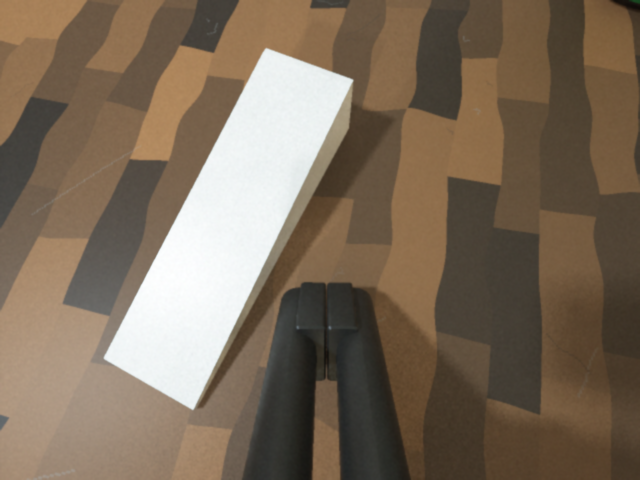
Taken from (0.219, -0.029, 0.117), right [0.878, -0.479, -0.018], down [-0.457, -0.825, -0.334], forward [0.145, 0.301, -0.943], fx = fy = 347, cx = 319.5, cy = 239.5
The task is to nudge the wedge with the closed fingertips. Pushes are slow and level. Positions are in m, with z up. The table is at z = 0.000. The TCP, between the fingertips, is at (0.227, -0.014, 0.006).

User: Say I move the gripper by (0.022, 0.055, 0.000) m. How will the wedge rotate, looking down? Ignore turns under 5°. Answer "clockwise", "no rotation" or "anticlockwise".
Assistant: anticlockwise

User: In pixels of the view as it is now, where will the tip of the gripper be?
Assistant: (306, 149)

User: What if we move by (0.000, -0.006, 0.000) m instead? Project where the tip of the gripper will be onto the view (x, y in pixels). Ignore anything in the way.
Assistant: (335, 322)

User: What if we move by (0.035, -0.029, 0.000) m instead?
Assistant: (472, 334)
